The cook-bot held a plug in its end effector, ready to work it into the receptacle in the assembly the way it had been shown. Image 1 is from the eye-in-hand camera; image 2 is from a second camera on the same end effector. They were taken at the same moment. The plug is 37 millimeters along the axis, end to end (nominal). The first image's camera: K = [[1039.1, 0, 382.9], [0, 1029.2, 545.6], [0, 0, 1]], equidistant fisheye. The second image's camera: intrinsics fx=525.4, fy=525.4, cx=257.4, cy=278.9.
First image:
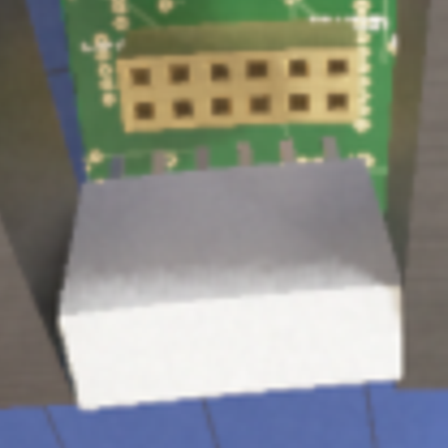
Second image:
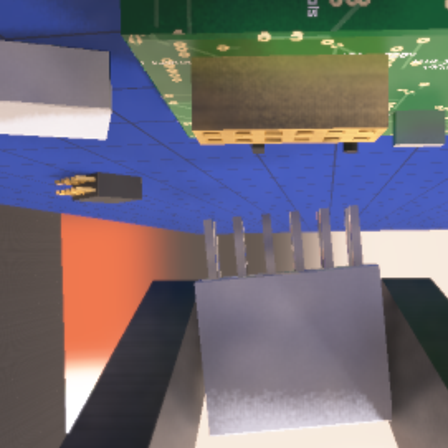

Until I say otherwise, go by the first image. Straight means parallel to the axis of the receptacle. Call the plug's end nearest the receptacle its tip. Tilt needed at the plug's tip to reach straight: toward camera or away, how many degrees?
Toward, 2°
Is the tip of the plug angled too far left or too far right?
Too far left
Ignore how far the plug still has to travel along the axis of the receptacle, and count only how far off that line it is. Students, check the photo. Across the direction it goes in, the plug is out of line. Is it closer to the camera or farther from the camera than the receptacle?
Farther
